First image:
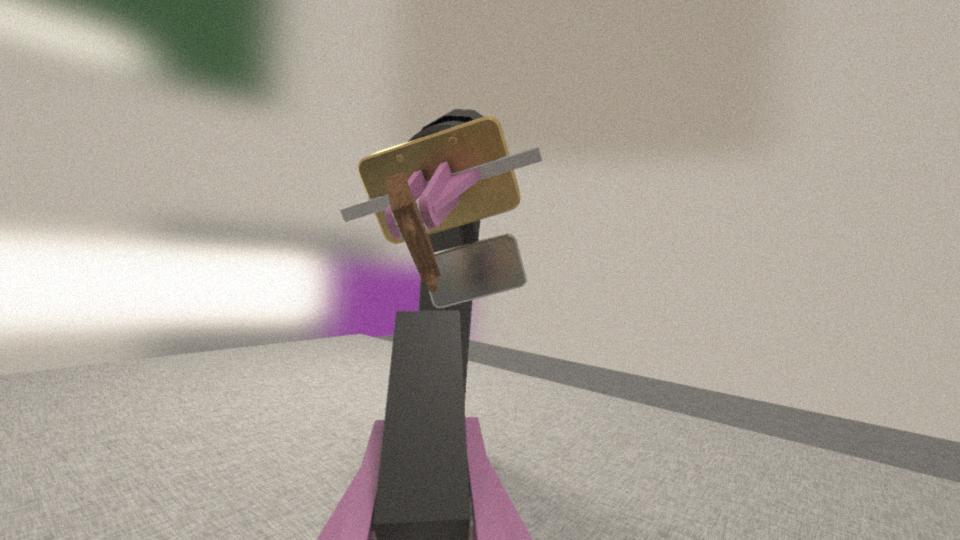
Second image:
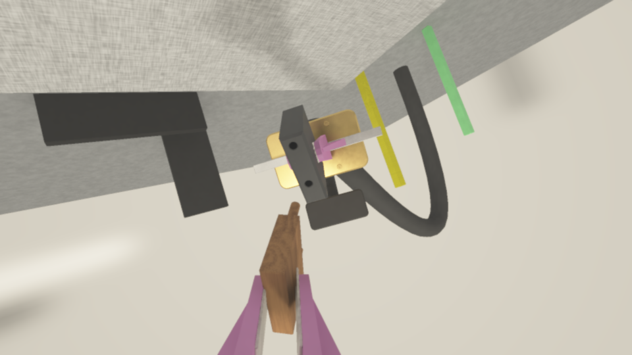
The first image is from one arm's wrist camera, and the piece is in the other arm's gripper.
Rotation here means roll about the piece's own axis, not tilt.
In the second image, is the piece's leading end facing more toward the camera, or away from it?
Away
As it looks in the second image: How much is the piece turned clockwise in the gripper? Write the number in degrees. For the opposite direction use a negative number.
-5
